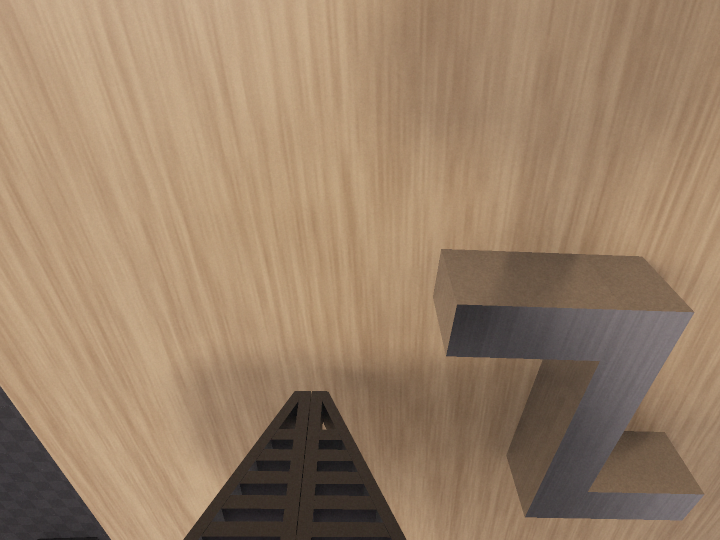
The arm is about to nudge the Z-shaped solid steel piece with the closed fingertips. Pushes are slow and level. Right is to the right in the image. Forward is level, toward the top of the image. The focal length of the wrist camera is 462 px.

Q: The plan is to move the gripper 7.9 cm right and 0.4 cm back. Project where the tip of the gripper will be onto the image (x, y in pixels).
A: (603, 410)

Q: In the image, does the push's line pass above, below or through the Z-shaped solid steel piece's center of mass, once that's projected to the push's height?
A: Through it

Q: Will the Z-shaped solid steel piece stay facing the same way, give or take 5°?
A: Yes

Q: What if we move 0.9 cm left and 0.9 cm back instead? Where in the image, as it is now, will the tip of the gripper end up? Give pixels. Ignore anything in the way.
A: (282, 422)

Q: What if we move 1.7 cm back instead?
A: (315, 441)
